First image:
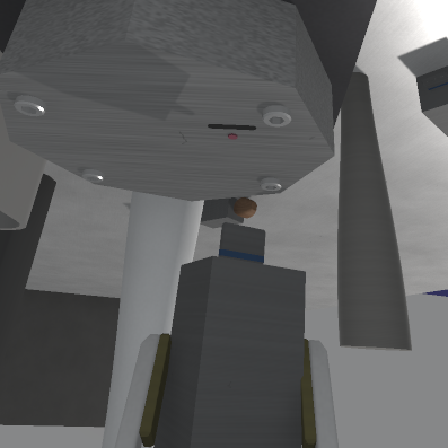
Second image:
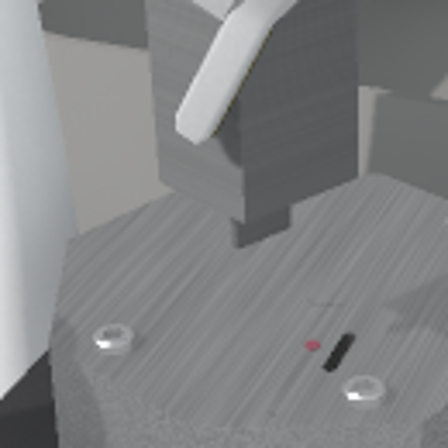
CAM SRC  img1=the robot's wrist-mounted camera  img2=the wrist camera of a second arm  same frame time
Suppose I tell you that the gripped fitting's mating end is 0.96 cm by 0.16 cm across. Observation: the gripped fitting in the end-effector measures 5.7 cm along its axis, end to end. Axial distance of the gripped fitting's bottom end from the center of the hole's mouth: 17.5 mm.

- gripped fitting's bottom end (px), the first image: [244, 226]
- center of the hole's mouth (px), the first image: [231, 127]
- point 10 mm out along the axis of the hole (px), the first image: [227, 173]
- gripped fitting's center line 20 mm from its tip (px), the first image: [234, 338]
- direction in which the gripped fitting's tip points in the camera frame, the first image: [0.09, -0.89, 0.45]
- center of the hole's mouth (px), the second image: [339, 351]
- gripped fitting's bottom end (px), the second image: [261, 236]
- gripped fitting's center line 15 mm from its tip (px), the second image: [256, 127]
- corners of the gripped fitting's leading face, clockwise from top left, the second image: [231, 246], [284, 223], [291, 227], [238, 249]
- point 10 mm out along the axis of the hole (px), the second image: [340, 287]
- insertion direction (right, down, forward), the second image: [0.02, 0.85, 0.52]
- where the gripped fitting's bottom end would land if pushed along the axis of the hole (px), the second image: [263, 351]
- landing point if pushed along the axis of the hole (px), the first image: [249, 148]

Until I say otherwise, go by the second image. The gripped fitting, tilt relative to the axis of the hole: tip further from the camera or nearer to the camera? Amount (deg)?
2 degrees nearer

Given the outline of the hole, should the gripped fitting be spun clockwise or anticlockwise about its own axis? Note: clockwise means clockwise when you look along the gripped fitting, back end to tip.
anticlockwise

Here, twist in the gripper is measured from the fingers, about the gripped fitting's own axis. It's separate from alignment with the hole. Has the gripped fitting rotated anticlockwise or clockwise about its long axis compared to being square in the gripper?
clockwise

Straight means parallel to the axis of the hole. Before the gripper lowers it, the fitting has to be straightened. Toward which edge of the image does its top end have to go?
Right

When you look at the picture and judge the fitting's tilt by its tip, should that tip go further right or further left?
The tip should go further left.

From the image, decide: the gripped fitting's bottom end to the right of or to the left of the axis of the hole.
left
